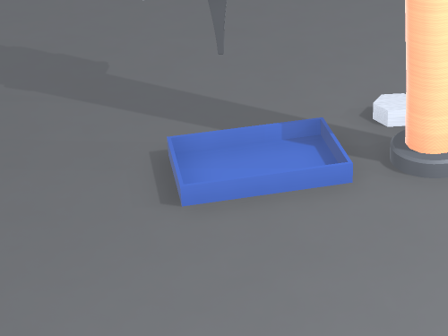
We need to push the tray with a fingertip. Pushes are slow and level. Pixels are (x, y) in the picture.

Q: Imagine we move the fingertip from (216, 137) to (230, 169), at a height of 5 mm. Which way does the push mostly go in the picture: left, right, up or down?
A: down

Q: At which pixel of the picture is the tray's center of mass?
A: (257, 163)

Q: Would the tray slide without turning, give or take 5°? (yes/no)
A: no
